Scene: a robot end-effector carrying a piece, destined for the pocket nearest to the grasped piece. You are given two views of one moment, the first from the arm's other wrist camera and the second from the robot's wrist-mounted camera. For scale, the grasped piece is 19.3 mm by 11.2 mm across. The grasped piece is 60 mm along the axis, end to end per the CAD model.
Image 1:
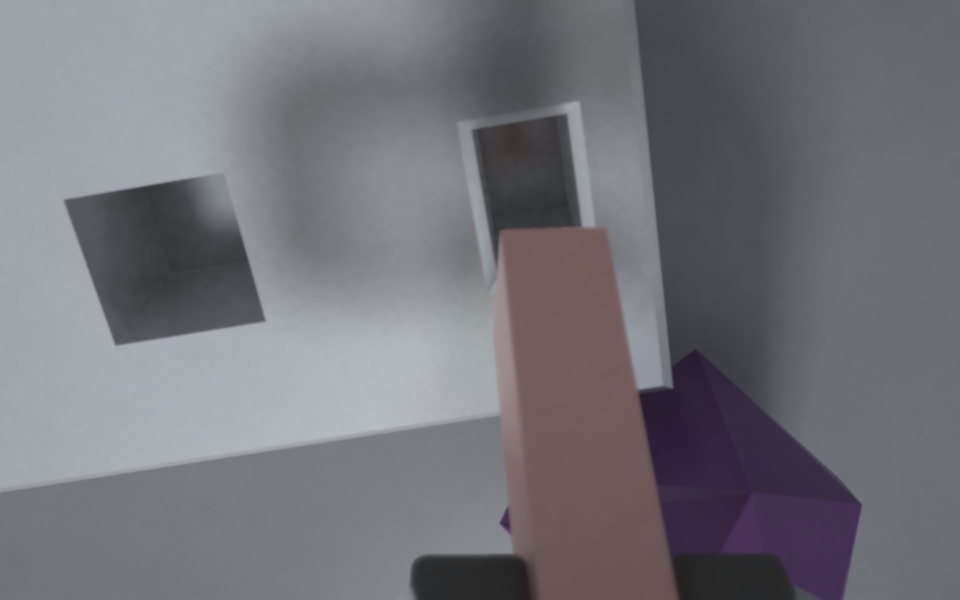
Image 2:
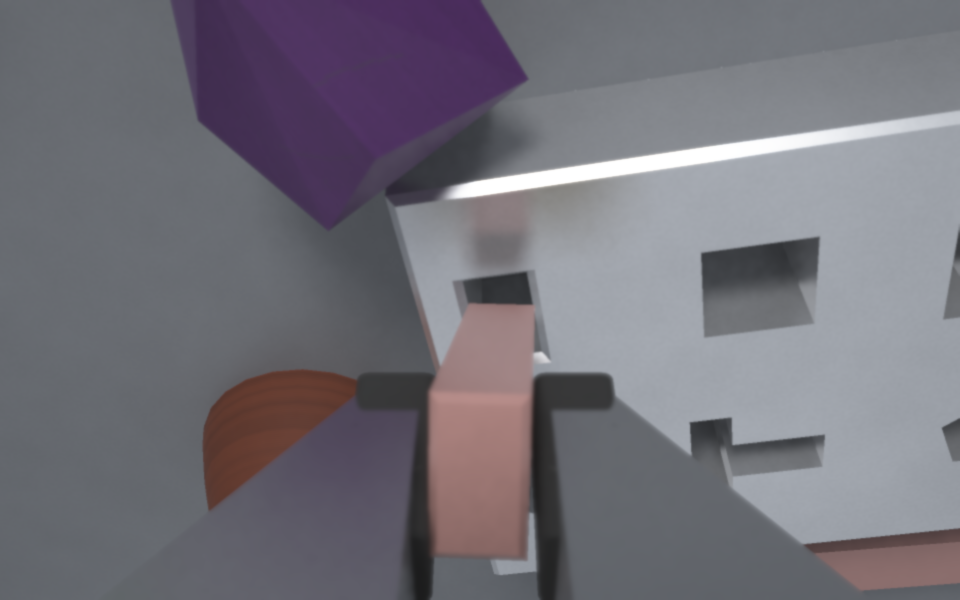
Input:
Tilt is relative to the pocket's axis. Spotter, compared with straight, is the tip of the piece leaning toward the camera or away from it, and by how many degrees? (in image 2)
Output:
Away from the camera, 30°
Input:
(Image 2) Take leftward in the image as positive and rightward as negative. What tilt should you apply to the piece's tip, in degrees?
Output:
3°
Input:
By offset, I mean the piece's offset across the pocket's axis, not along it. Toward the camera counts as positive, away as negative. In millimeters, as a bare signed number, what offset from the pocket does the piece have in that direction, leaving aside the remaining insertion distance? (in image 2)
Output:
5
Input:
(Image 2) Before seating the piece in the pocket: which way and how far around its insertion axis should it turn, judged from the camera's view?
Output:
counterclockwise 10°
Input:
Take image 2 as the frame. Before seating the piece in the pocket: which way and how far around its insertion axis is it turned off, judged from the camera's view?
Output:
clockwise 10°
